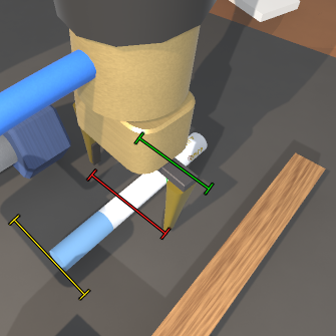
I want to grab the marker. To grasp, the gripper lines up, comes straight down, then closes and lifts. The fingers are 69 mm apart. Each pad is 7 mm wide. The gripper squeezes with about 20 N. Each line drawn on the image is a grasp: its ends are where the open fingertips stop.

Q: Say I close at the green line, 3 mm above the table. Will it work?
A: Yes
